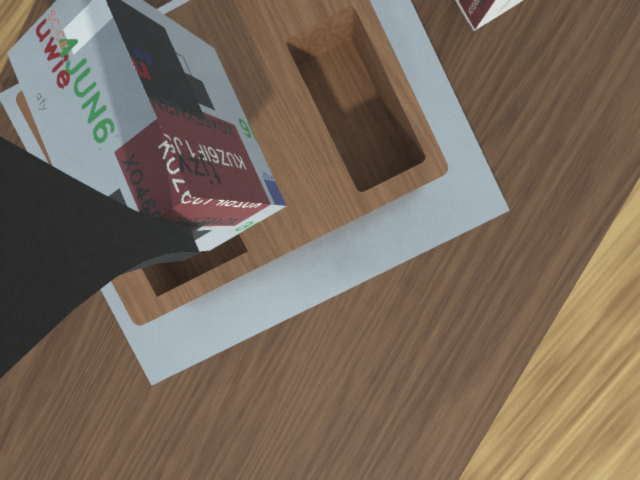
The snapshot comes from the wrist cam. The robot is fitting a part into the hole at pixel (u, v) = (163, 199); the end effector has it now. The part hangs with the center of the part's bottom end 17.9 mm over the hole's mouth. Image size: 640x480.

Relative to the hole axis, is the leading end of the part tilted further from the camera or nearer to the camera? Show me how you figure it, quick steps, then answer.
If it were straight, the part would be seen about 20° from end-on
It's seen about 38° from end-on
Its tail end leans 38 - 20 = 18° further from the camera, so its leading end points nearer to the camera
Answer: Nearer

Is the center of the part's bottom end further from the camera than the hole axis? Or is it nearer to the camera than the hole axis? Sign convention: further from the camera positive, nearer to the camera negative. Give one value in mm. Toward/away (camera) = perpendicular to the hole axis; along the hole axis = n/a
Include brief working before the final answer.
Leading end at (212, 151), hole at (163, 199)
Gap along the axis ≈ 17.9 mm
Pushed straight in, it lands at (228, 161)
Its miss has a component of 51.7 px nearer to the camera
Scale that way ≈ 2.87 px/mm
Offset = 51.7 / 2.87 = 18.0 mm
Answer: -18.0

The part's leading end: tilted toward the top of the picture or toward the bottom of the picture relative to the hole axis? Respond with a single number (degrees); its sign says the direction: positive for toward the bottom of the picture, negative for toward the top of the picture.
-6

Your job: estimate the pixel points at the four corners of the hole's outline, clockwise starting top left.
(77, 146), (170, 98), (248, 251), (156, 297)

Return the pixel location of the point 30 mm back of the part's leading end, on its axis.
(130, 129)

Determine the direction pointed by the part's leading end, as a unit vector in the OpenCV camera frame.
[0.34, -0.07, 0.94]
